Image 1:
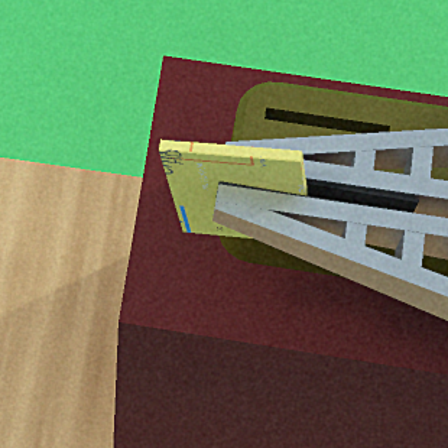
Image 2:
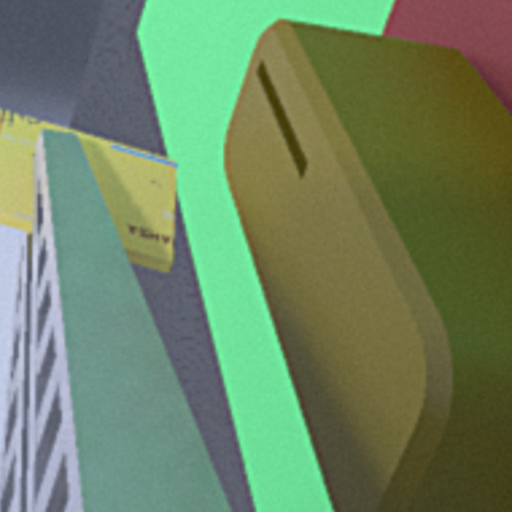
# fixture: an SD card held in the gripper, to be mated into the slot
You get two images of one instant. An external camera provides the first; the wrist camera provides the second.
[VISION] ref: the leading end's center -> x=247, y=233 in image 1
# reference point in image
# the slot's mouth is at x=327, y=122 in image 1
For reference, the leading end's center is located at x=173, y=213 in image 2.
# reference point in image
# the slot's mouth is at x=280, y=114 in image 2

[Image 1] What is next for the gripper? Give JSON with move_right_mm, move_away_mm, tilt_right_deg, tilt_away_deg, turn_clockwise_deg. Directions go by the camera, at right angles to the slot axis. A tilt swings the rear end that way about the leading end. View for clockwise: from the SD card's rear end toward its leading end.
{"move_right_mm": 8.8, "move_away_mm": 29.5, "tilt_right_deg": 11, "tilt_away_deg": -1, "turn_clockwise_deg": -1}
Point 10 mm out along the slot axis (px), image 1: x=334, y=99
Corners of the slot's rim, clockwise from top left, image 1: x=266, y=107, x=390, y=125, x=389, y=137, x=264, y=119
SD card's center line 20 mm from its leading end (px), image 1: x=236, y=183
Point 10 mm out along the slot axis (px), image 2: x=209, y=103
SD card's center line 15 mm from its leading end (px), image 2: x=79, y=186
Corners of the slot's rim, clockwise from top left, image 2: x=261, y=57, x=308, y=163, x=301, y=180, x=256, y=72
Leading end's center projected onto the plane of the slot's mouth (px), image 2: x=205, y=217
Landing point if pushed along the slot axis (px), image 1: x=245, y=243
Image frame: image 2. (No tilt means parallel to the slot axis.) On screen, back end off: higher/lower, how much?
Higher, 8°
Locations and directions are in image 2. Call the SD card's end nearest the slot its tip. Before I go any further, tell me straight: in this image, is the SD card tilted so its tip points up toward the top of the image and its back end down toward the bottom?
No
